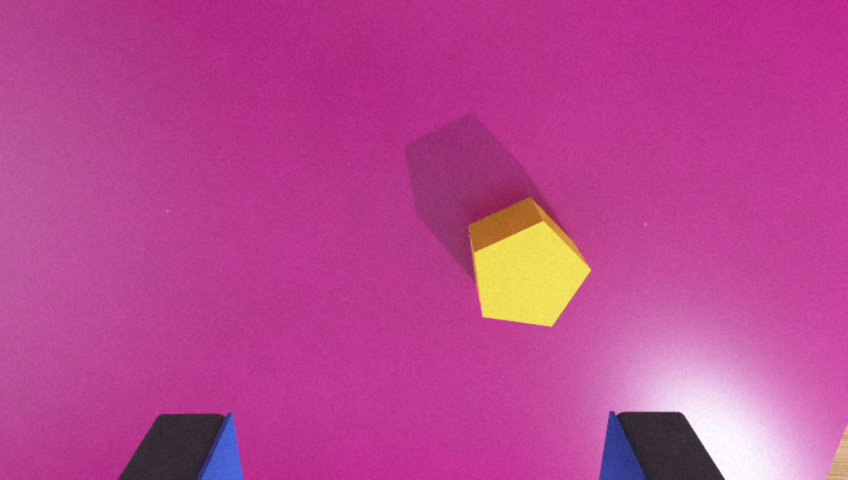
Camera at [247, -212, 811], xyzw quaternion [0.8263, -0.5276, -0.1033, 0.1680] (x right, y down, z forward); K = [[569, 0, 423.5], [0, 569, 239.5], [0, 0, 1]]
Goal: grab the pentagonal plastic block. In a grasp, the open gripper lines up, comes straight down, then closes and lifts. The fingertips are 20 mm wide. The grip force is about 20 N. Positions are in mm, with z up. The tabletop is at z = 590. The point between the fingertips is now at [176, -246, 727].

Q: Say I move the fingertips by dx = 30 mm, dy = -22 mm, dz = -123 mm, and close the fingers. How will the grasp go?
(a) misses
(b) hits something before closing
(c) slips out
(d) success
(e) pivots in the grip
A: a
